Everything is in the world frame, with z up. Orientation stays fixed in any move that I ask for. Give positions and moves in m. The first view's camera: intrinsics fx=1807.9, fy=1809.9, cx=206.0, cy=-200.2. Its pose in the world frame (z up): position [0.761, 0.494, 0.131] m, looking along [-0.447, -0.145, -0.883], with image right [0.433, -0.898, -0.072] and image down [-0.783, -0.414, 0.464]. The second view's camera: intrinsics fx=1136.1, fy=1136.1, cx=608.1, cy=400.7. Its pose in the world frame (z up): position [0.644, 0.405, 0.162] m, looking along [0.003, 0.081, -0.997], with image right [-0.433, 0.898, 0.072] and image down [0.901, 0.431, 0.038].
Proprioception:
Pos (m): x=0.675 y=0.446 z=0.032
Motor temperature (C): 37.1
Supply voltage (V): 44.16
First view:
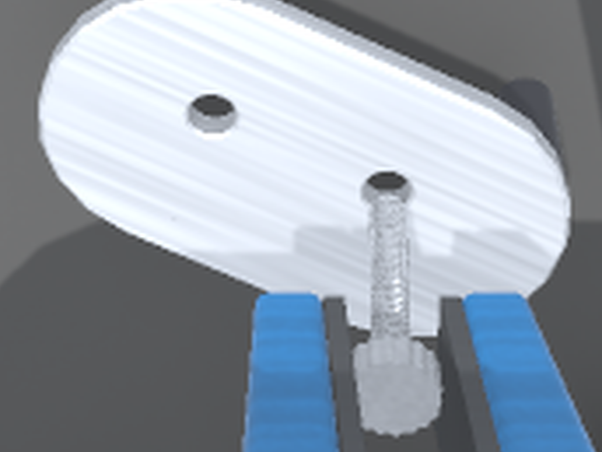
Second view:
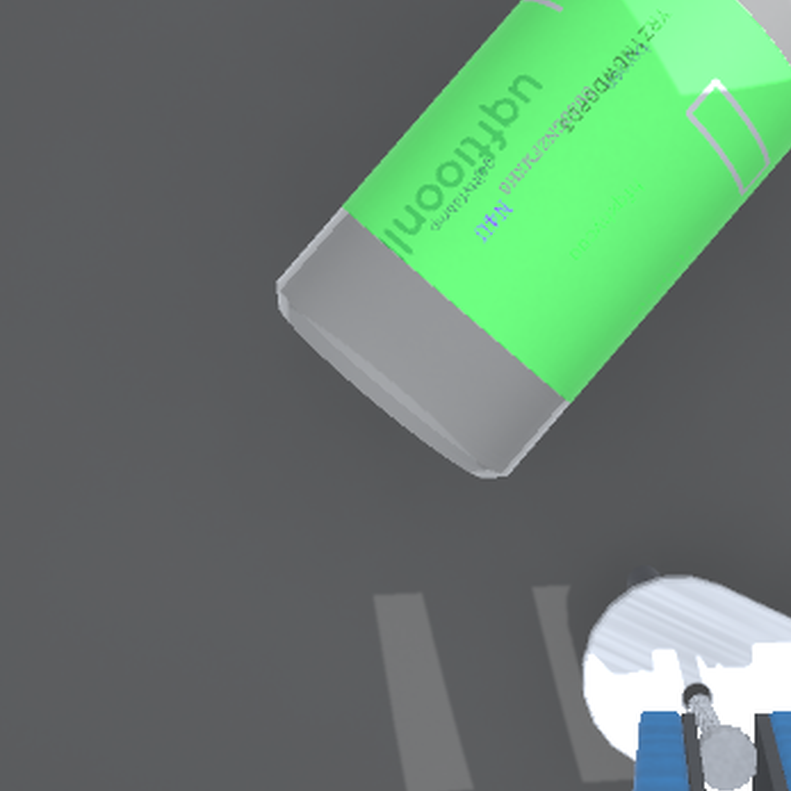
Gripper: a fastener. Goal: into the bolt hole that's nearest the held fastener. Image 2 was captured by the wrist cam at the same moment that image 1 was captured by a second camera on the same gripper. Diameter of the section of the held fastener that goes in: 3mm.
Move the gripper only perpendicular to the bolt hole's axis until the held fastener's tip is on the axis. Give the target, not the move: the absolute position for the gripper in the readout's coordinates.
x=0.675 y=0.446 z=0.032
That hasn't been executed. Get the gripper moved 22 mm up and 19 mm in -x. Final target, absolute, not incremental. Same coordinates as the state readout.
x=0.656 y=0.446 z=0.054
